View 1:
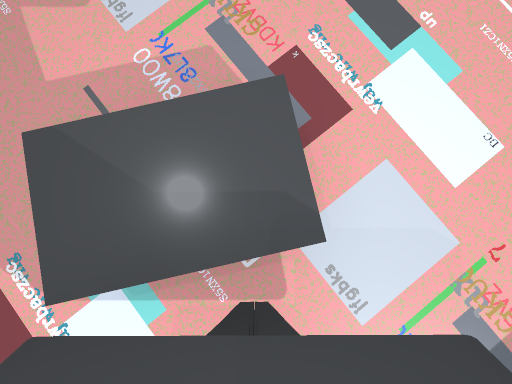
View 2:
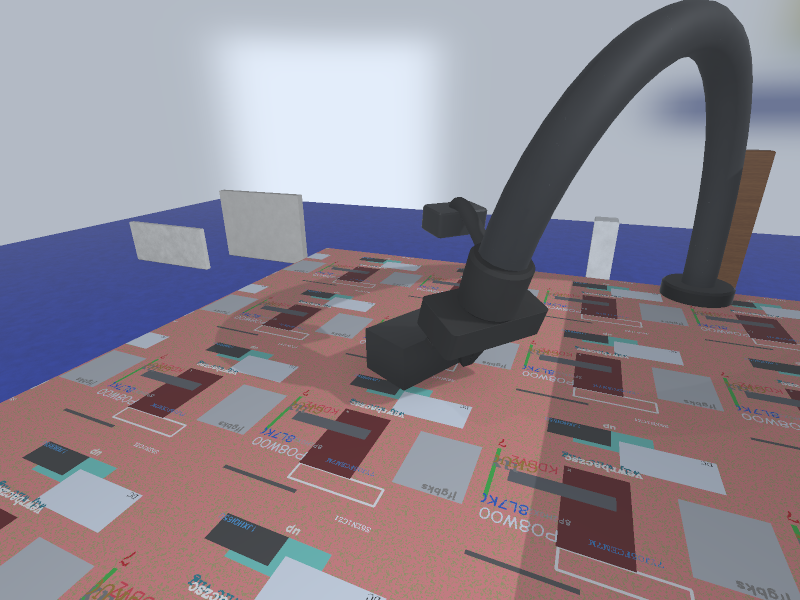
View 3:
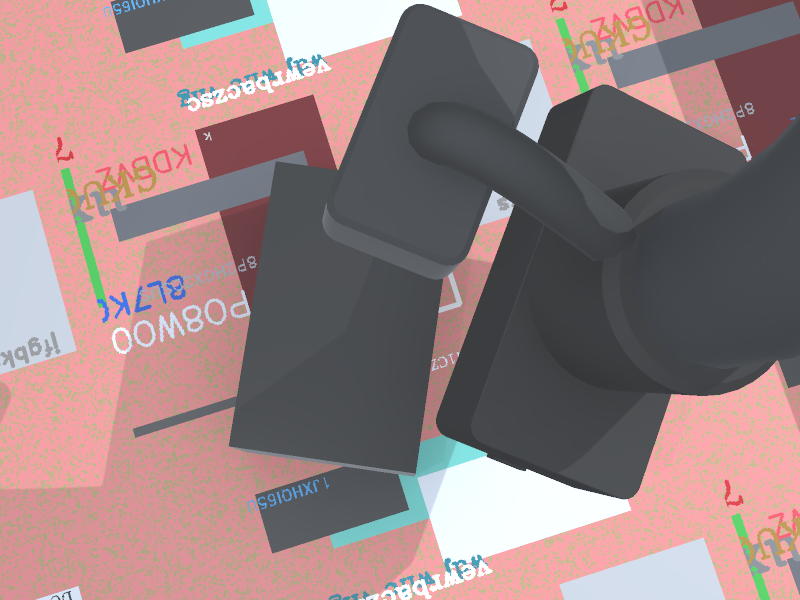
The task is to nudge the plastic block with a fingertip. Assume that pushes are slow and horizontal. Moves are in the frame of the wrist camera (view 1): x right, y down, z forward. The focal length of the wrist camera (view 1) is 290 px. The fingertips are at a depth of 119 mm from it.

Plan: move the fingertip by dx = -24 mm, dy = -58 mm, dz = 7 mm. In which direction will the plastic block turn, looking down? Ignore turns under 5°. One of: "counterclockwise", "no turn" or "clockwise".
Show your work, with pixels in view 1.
The push goes from [254, 308] to [199, 169].
In view 1, it goes mostly up.
The center of mass is at [186, 193]. Projected to the push's height, it's at [190, 194].
The push's line passes right of the center of mass.
Pushing up, right of the center of mass, turns it counterclockwise.
Answer: counterclockwise

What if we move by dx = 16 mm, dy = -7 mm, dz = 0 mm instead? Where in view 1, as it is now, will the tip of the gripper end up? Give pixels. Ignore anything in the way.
[293, 291]

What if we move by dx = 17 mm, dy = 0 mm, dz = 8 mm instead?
[292, 301]
